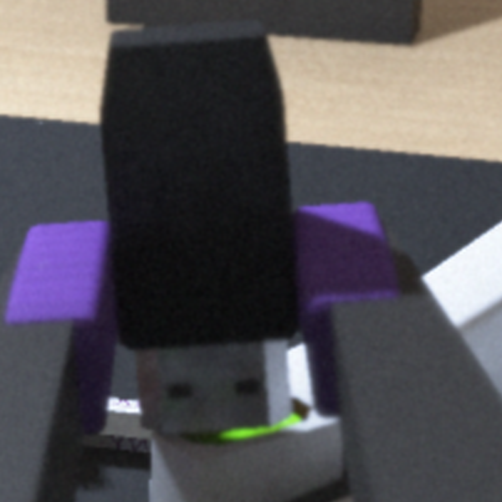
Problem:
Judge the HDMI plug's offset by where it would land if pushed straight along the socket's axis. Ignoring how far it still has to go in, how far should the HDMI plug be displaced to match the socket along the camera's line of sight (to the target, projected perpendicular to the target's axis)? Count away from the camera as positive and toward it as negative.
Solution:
+1.8 mm
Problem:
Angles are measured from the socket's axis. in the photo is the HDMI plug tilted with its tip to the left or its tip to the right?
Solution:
right
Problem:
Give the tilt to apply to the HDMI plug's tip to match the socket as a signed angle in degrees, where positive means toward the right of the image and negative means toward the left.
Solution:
-6°
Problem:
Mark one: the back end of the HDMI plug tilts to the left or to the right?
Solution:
left
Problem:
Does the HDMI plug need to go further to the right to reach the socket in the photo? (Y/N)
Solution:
Y
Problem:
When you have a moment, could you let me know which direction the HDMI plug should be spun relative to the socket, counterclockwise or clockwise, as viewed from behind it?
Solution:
Counterclockwise
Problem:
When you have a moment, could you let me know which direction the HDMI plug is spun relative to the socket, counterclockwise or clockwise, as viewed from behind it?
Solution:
Clockwise
